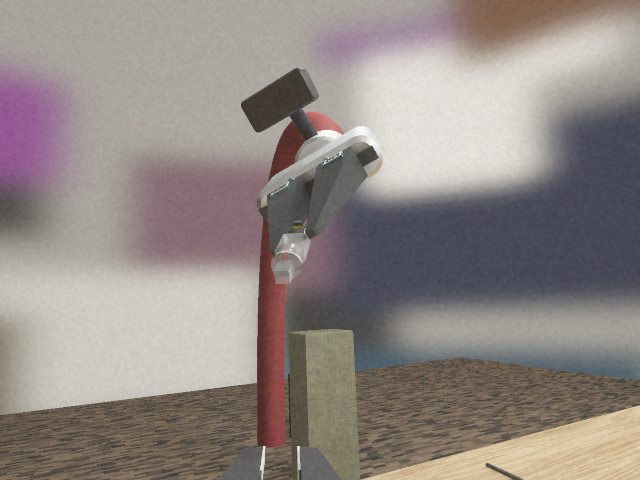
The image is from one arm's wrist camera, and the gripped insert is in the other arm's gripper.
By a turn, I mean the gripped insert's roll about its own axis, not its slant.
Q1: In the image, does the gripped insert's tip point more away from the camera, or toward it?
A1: Toward
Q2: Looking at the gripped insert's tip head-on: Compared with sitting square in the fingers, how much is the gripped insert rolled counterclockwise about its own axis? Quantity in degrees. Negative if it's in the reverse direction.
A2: -25
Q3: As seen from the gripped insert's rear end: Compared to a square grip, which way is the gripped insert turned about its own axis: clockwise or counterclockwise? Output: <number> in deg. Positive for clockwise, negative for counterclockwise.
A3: -25
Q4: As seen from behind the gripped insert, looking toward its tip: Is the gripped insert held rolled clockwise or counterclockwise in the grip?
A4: Counterclockwise
